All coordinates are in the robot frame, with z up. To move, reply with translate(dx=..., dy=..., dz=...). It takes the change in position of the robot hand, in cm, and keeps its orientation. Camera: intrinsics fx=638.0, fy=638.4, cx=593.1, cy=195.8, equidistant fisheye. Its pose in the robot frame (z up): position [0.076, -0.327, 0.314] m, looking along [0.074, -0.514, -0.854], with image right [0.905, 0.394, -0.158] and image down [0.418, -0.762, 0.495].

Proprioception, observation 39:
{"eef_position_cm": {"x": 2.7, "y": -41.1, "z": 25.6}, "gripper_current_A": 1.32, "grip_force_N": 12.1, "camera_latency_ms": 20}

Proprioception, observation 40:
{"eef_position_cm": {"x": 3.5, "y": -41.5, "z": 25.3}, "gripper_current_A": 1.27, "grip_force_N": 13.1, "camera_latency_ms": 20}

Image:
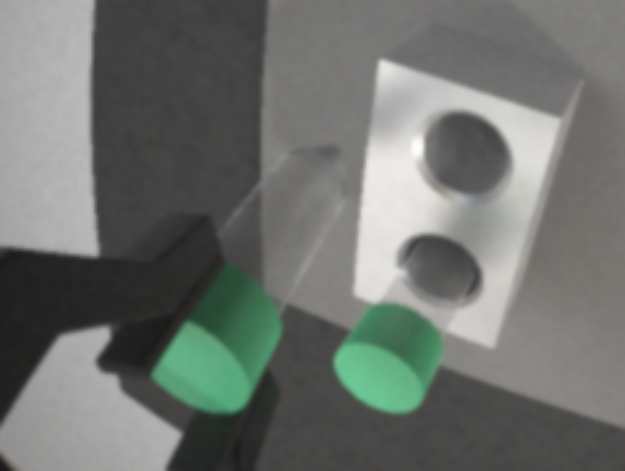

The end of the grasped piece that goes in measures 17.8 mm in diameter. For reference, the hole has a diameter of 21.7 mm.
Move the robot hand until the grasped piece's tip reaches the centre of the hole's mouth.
translate(dx=3.0, dy=1.1, dz=-0.5)
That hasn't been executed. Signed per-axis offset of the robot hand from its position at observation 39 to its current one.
{"x": 0.8, "y": -0.4, "z": -0.3}
